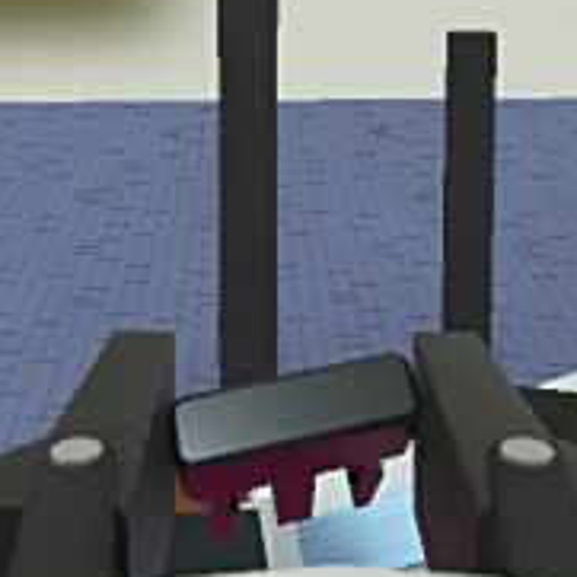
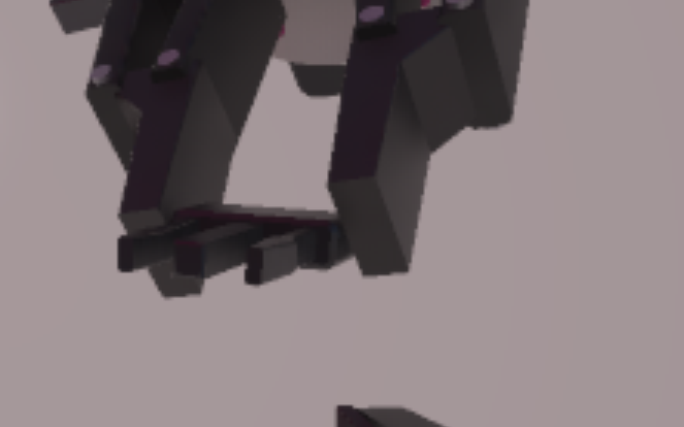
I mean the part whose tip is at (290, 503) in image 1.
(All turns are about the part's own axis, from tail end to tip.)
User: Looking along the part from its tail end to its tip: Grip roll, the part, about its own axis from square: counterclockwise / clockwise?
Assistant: Counterclockwise

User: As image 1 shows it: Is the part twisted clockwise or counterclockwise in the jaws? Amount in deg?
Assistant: 12 degrees counterclockwise

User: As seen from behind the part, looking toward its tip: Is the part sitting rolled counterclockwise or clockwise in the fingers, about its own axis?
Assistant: Counterclockwise
